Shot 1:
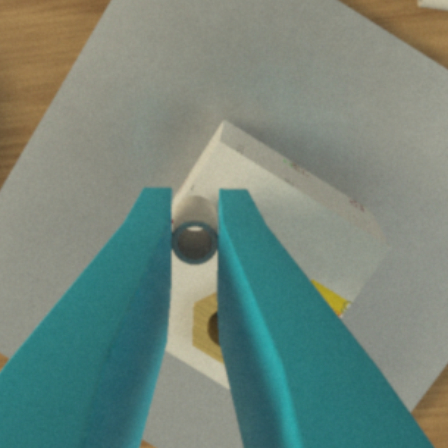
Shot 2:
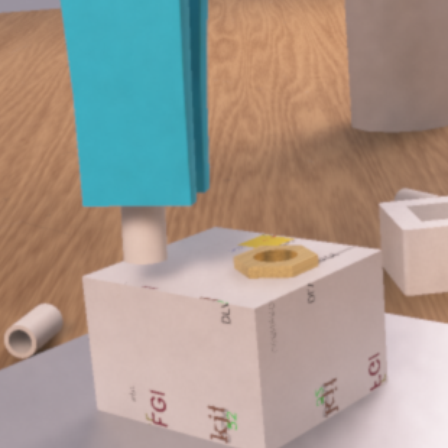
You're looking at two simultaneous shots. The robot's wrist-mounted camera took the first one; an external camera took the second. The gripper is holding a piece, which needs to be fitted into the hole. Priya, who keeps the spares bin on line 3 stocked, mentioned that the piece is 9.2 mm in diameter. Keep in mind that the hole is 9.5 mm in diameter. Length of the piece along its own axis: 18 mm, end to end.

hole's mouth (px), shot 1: [228, 328]
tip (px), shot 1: [195, 215]
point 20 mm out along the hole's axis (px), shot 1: [225, 369]
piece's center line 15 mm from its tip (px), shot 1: [194, 238]
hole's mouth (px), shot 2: [275, 255]
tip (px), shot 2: [145, 259]
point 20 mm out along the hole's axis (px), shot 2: [268, 163]
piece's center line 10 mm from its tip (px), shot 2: [143, 212]
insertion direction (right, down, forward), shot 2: [0.07, 0.96, 0.28]
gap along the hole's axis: 2.3 mm
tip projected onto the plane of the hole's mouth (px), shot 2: [146, 269]
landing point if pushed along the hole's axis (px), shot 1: [195, 213]
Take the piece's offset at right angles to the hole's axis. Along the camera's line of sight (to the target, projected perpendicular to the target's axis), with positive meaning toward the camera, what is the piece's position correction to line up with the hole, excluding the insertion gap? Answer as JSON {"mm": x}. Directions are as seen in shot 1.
{"mm": -25.3}
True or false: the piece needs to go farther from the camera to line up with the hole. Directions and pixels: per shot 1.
True
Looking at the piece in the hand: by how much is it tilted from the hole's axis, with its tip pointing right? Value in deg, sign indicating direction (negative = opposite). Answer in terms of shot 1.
-4
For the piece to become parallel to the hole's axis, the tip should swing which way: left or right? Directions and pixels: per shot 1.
right
